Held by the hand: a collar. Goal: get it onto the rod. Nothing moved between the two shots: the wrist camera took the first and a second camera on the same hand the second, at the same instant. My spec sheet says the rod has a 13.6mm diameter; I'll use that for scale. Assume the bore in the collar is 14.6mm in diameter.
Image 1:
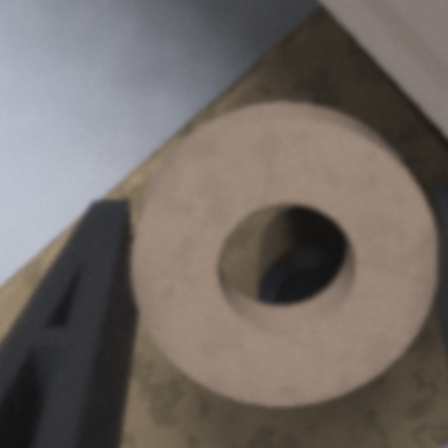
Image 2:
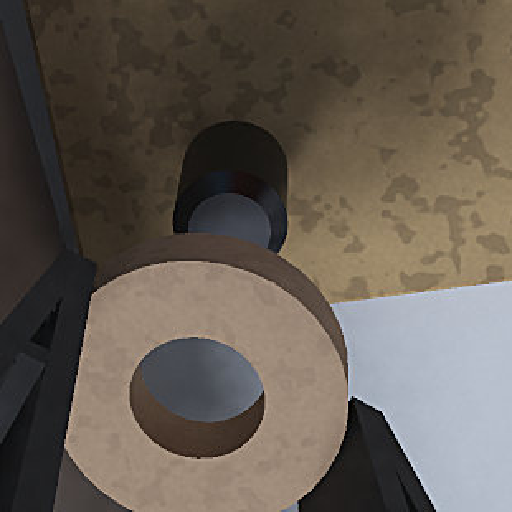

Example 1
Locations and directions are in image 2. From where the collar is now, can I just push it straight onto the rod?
No. Tilt the collar's back end 3° right, pivoting on its leading end. Move the collar 1 mm right and 12 mm towards the camera. Then guide it straight on.
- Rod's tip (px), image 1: (313, 303)
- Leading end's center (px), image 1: (282, 245)
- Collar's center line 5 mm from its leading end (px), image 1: (285, 261)
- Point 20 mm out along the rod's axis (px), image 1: (321, 376)
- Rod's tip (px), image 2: (229, 231)
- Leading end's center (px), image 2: (203, 364)
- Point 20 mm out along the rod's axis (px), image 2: (221, 317)
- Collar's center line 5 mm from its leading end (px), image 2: (199, 387)
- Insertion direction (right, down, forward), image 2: [0.06, -0.29, 0.96]
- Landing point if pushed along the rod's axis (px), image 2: (208, 318)
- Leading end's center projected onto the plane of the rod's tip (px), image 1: (281, 216)
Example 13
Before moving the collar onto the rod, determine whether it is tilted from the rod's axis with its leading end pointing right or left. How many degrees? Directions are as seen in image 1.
3° left
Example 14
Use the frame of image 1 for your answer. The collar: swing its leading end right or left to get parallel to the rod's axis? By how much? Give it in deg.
3° right
